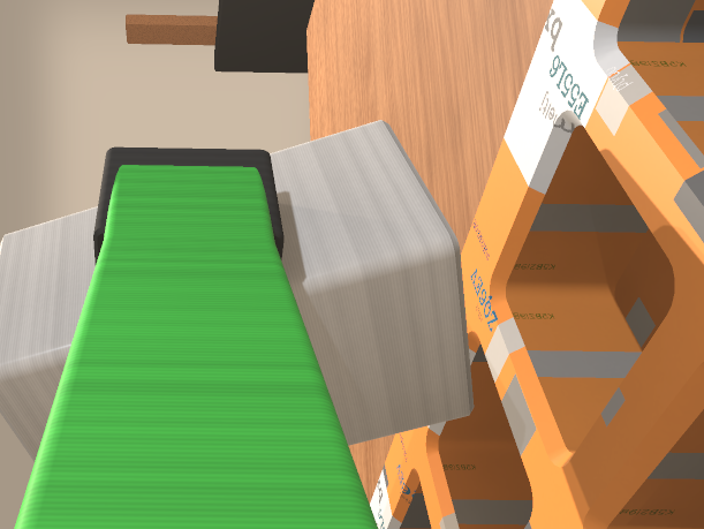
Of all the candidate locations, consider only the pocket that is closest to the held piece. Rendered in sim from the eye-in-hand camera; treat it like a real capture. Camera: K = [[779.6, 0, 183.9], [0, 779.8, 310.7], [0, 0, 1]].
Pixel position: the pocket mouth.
(561, 289)

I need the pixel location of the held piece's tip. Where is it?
(429, 263)

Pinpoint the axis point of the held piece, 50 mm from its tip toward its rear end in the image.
(115, 351)

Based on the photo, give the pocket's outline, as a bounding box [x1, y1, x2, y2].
[491, 117, 669, 459]

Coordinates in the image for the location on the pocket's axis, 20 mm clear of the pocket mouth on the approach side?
(421, 287)

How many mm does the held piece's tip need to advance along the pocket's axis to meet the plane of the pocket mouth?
17 mm

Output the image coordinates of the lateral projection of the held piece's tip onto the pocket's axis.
(441, 287)

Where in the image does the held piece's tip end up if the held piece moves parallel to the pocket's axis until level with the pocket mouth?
(543, 265)

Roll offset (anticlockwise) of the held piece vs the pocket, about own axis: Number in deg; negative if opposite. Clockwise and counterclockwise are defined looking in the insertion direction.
5

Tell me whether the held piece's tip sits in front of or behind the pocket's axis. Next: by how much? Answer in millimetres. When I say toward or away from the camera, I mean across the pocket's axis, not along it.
behind, 5 mm

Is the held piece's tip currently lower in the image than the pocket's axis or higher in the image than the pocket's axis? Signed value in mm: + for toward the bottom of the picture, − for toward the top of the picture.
-4

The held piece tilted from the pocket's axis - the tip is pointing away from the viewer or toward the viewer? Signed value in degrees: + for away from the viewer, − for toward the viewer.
-8

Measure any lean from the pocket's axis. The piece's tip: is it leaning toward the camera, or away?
toward

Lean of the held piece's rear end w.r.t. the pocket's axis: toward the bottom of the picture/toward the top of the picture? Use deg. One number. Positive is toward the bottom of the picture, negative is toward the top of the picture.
17

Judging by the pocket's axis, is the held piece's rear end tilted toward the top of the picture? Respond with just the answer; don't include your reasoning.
no
